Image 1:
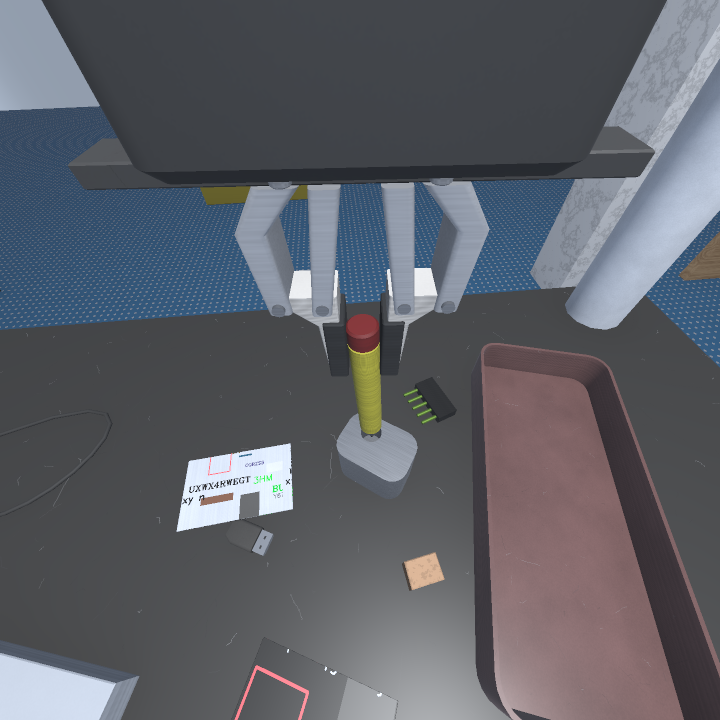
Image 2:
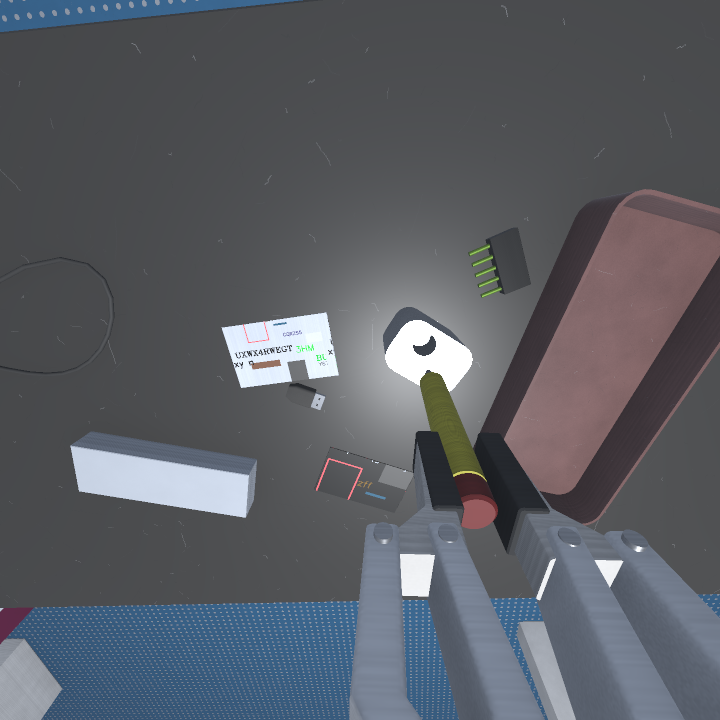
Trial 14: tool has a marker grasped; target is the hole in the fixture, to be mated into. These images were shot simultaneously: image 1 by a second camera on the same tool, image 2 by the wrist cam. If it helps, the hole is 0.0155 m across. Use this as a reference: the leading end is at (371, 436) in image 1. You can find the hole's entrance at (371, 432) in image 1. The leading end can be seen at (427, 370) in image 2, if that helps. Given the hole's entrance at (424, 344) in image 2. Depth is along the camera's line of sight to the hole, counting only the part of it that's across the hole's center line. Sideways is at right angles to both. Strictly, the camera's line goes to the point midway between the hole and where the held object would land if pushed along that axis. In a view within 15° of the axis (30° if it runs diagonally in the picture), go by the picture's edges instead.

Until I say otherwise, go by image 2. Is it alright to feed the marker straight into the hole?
No. Swing the marker's tail end 3 degrees right, pivoting on its leading end. Move the marker 5.3 mm right and 9.6 mm toward the camera. Then guide it straight in.
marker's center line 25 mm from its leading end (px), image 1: (370, 419)
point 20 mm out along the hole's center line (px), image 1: (371, 419)
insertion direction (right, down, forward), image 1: [0.02, 0.62, 0.78]
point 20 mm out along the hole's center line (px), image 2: (430, 355)
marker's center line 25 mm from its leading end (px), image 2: (433, 388)
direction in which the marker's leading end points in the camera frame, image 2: [0.07, -0.37, 0.93]
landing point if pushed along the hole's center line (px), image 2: (423, 360)
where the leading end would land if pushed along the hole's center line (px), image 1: (371, 446)
